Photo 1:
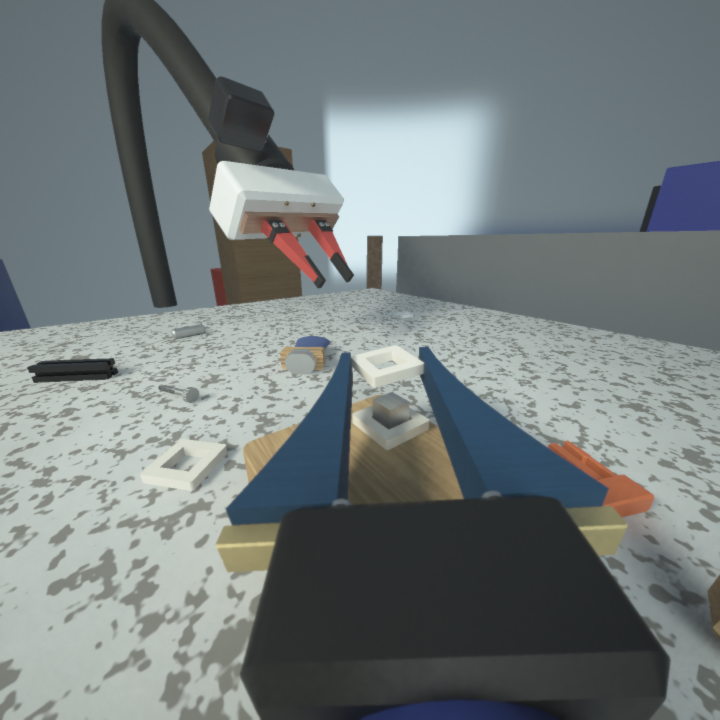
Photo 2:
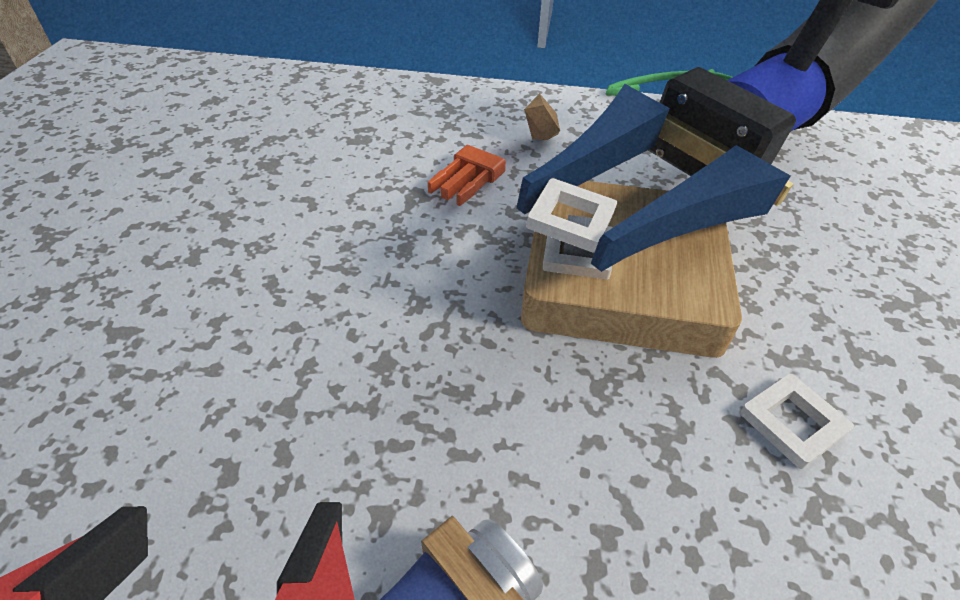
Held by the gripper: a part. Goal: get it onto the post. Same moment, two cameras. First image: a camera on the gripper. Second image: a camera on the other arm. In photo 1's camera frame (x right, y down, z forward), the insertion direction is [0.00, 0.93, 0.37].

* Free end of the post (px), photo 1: (390, 400)
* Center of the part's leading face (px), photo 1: (386, 369)
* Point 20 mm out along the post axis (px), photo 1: (392, 365)
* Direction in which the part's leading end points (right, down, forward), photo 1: [0.08, 0.90, 0.42]
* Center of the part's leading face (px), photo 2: (570, 219)
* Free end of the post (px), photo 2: (582, 226)
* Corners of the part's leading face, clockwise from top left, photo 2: (548, 188), (613, 211), (595, 254), (524, 228)
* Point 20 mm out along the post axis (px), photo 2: (589, 189)
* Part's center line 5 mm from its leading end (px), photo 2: (573, 210)
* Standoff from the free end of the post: 12 mm
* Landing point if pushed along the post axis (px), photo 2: (566, 241)
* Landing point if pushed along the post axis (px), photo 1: (385, 389)

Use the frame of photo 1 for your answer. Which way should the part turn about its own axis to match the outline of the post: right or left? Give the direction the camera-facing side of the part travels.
Right

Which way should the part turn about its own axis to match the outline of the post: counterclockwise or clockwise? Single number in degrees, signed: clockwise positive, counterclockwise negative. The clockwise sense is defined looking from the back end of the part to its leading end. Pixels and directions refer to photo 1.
-13

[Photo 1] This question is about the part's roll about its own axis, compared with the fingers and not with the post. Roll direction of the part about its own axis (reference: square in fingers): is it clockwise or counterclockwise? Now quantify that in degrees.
Counterclockwise, 24°

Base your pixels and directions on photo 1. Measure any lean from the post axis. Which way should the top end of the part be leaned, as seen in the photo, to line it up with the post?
Right

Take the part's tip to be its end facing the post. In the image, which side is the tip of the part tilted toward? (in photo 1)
Right

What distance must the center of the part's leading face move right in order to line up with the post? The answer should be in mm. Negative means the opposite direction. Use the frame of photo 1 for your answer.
3

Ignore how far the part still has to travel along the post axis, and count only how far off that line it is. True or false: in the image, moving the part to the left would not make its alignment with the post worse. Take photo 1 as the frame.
False

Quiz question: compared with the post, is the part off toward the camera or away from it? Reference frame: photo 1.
Away from it

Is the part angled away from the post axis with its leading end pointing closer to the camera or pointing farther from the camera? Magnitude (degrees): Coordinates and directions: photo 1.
Farther, 4°
